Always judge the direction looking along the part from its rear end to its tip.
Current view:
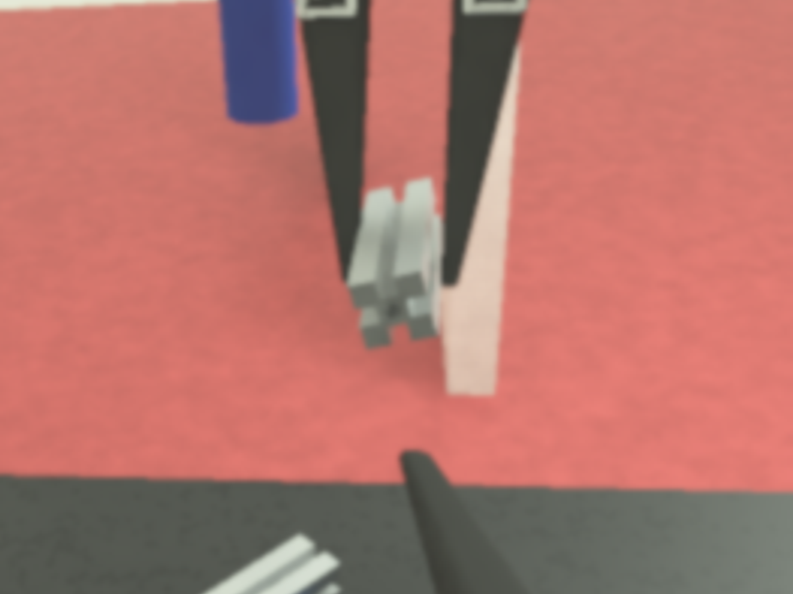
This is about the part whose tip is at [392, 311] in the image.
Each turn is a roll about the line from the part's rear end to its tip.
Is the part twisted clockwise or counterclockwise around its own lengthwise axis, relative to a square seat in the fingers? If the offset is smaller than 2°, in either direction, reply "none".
Clockwise
